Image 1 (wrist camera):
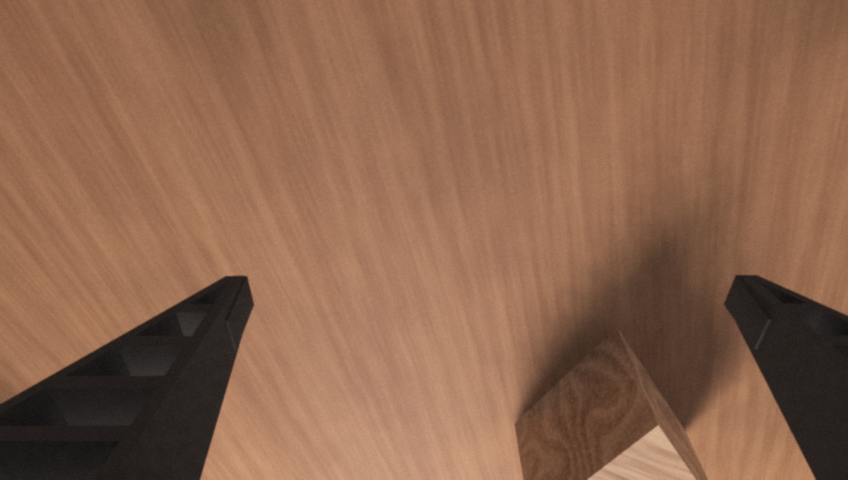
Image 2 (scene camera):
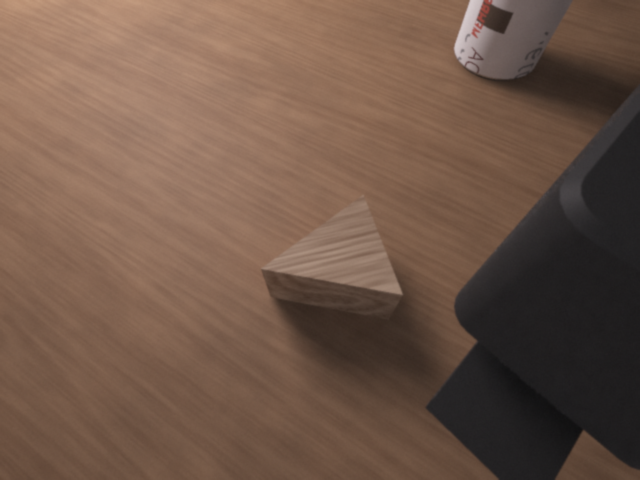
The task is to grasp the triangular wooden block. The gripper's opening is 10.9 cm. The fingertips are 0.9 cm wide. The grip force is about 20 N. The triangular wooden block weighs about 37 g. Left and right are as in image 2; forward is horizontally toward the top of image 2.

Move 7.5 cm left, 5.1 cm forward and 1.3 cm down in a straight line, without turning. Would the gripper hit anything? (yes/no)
yes
